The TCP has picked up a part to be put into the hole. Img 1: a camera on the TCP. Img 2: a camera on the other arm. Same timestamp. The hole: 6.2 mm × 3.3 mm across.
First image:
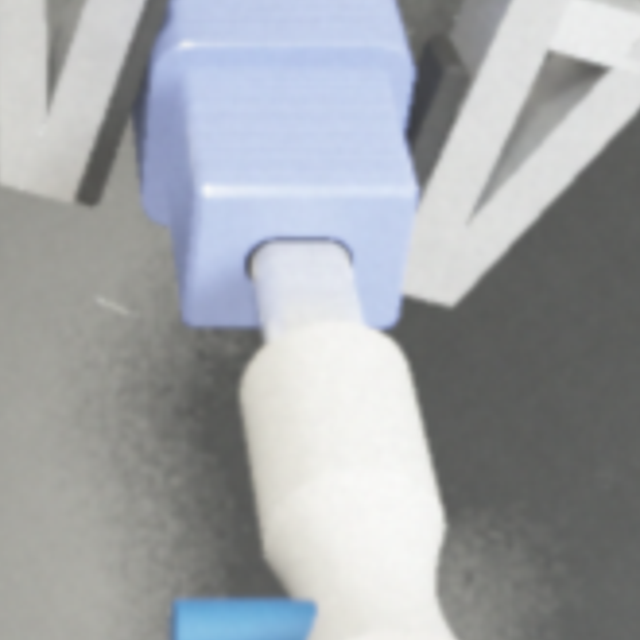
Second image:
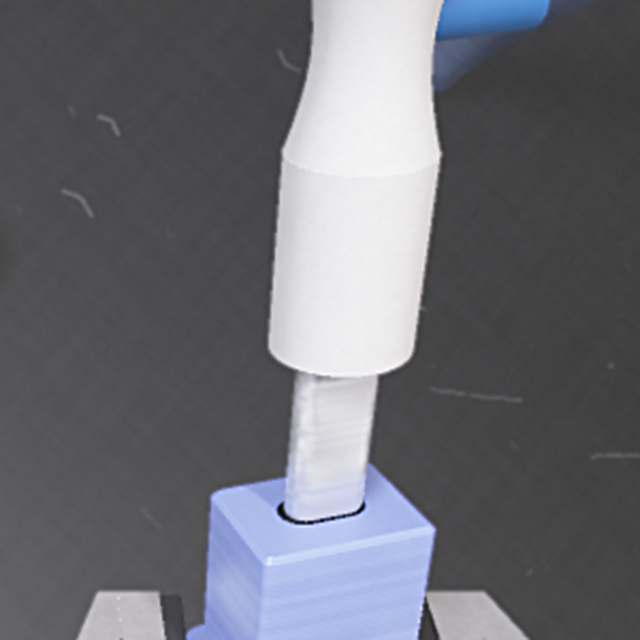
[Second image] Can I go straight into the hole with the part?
Yes. It's lined up and straight, so push it straight in.
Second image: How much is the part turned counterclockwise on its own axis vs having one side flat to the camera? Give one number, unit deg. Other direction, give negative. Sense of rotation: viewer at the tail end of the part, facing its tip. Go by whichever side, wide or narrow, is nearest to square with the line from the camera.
29.3
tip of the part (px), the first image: (299, 260)
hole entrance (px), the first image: (298, 262)
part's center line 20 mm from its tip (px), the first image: (343, 485)
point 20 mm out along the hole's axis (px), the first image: (342, 486)
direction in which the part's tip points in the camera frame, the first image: [0.01, -0.71, 0.70]
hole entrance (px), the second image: (321, 507)
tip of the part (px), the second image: (322, 507)
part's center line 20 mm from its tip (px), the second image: (353, 219)
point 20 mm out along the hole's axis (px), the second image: (351, 220)
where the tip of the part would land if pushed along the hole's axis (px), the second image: (322, 509)
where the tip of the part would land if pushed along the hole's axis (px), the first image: (299, 259)
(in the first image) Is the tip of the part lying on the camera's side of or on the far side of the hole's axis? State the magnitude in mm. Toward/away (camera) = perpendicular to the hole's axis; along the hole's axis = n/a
0 mm
